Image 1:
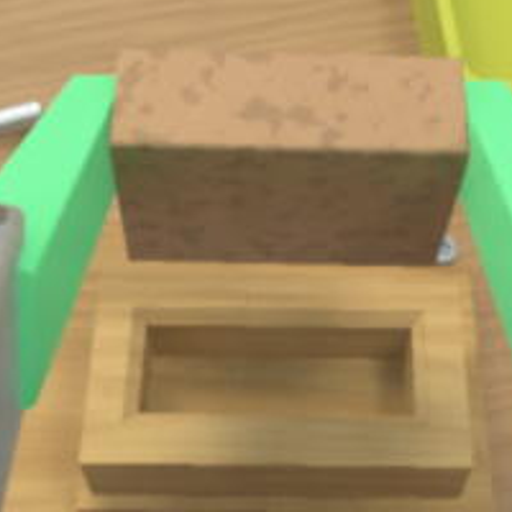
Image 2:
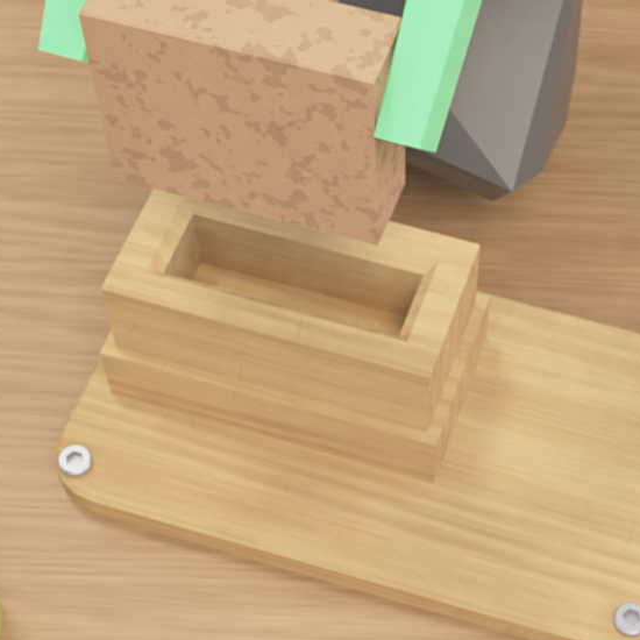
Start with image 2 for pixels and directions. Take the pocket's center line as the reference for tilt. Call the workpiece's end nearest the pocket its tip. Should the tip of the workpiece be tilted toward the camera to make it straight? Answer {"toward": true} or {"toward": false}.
{"toward": false}
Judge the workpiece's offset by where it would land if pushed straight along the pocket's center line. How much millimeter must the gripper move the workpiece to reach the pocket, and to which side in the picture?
3.7 mm to the right
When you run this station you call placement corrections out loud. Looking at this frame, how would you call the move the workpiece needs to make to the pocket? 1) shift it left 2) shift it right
2
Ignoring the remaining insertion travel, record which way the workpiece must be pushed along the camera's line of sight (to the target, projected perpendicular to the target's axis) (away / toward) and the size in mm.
Away, 7.5 mm
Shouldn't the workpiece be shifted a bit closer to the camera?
No
